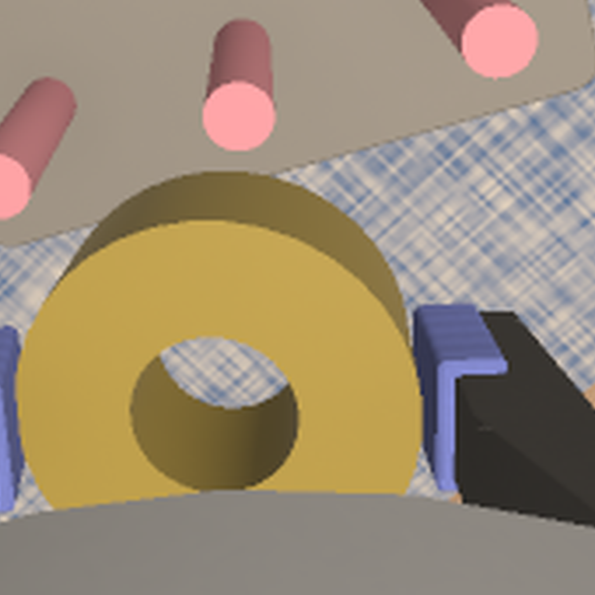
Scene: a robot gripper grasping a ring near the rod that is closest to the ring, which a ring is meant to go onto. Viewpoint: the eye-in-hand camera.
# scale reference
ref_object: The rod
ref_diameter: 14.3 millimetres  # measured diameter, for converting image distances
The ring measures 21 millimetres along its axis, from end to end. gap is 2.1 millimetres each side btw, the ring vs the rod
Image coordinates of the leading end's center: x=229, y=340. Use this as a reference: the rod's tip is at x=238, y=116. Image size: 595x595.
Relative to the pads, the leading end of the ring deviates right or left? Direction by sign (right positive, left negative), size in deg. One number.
7
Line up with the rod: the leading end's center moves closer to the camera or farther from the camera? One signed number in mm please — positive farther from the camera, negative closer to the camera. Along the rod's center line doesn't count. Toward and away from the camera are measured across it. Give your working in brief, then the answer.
Leading end at x=229, y=340, rod at x=238, y=116
Gap along the axis ≈ 88.4 mm
Pushed straight on, it lands at x=238, y=135
Its miss has a component of 18.4 px farther from the camera
Scale that way ≈ 4.81 px/mm
Offset = 18.4 / 4.81 = 3.8 mm
Answer: -3.8
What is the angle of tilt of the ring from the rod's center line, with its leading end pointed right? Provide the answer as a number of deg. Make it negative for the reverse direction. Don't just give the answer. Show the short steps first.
Leading end at x=229, y=340
20 mm back along its center line: x=214, y=412
If it were straight, that would be at x=225, y=424
The difference has a component of 11.8 px left
At about 9.12 px/mm, that's 11.8 / 9.12 = 1.3 mm
Its back end leans asin(1.3 / 20) = 4° that way, so its leading end points right
Answer: 4
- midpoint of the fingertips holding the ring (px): x=217, y=374
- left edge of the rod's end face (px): x=202, y=115
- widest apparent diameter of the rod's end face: 72 px
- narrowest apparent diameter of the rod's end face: 68 px
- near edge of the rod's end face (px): x=240, y=82
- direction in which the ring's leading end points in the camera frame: [0.13, -0.24, 0.96]
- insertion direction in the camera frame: [0.07, -0.31, 0.95]
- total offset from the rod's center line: 3.8 mm
